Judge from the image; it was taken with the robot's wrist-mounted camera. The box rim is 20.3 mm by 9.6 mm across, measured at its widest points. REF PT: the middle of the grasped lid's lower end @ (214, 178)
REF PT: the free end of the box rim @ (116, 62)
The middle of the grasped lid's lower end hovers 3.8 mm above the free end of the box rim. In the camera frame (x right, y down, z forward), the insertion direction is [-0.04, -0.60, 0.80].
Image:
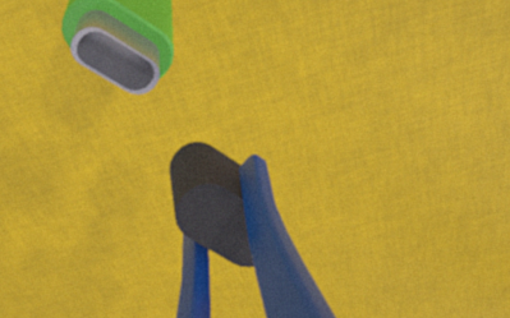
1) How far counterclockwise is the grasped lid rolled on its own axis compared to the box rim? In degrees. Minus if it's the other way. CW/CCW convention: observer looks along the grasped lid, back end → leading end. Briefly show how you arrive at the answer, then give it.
Across its leading end, its midline runs from (199, 198) to (230, 157)
Matched to the box rim, that would run from (199, 198) to (230, 157)
So it's rolled about 0°
So: 0
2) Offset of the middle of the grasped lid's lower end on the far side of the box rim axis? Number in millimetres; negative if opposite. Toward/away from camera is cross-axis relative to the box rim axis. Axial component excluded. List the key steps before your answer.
Leading end at (214, 178), box rim at (116, 62)
Gap along the axis ≈ 3.8 mm
Pushed straight on, it lands at (213, 168)
Its miss has a component of 107.6 px away from the camera
Scale that way ≈ 3.61 px/mm
Offset = 107.6 / 3.61 = 29.8 mm
So: 29.8
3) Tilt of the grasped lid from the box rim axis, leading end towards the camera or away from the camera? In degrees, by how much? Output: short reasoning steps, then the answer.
If it were straight, the grasped lid would be seen about 40° from end-on
It's seen about 25° from end-on
Its back end leans 40 - 25 = 15° towards the camera, so its leading end points away from the camera
So: Away, 15°
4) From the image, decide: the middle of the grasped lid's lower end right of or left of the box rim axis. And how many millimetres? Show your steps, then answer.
Leading end at (214, 178), box rim at (116, 62)
Gap along the axis ≈ 3.8 mm
Pushed straight on, it lands at (213, 168)
Its miss has a component of 95.3 px right
Scale that way ≈ 4.33 px/mm
Offset = 95.3 / 4.33 = 22.0 mm
So: Right, 22.0 mm
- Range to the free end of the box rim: 12.7 cm
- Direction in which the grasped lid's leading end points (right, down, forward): [-0.08, -0.37, 0.93]
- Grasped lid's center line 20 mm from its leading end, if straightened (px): (221, 237)
